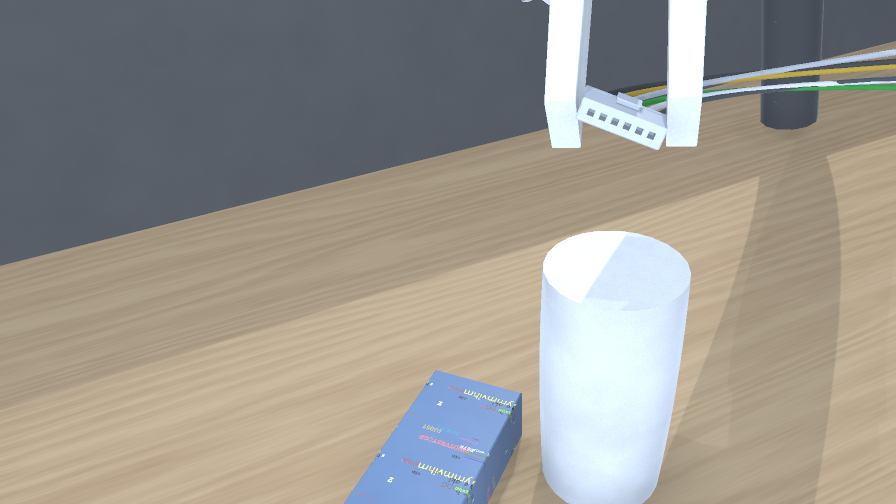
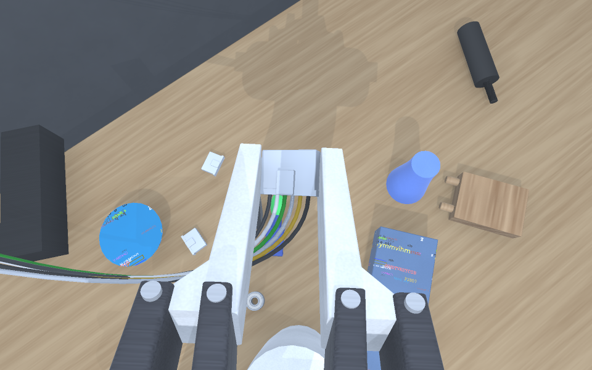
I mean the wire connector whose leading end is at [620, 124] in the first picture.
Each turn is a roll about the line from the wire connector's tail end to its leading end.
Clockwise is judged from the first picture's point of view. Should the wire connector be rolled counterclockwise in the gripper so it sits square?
Yes
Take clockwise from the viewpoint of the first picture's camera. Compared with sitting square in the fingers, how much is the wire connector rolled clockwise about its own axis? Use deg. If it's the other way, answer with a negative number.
22
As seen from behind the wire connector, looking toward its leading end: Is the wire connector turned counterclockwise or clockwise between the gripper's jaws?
Counterclockwise
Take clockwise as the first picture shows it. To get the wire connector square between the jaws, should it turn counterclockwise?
Yes
